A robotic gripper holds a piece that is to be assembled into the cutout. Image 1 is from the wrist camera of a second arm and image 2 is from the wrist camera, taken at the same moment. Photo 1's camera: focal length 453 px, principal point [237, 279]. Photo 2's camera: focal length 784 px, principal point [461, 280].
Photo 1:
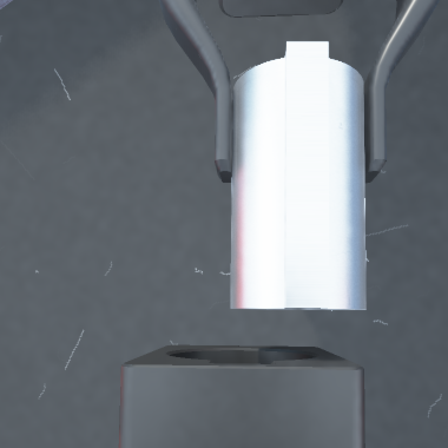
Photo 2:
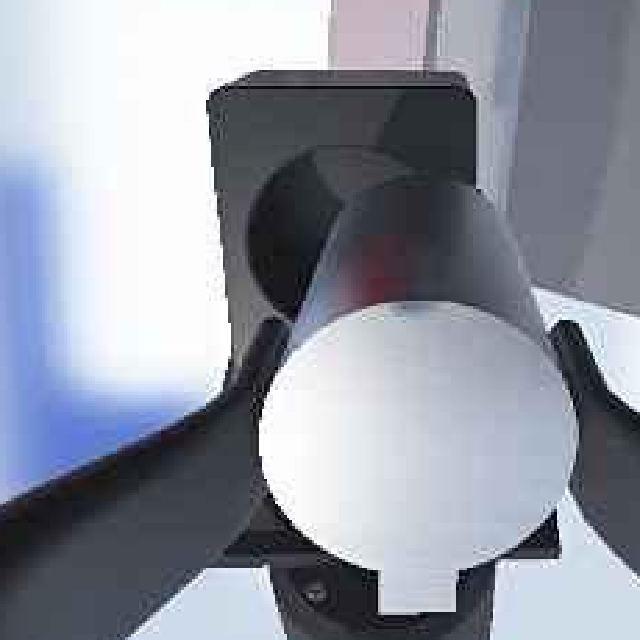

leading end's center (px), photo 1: [297, 309]
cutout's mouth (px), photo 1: [242, 353]
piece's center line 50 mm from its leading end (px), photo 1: [297, 97]
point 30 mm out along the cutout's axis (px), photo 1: [243, 223]
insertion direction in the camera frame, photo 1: [-0.01, 1.00, -0.08]
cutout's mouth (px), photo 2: [348, 246]
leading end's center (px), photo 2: [422, 269]
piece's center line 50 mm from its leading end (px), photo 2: [420, 441]
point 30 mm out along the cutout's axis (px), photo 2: [328, 316]
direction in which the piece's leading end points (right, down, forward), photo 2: [-0.04, -0.35, 0.94]
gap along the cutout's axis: 10.1 mm
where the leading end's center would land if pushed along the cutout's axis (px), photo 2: [422, 249]
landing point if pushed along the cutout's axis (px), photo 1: [297, 354]

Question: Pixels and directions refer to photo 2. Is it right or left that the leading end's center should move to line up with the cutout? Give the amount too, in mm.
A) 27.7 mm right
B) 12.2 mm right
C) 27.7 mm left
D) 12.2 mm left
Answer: D
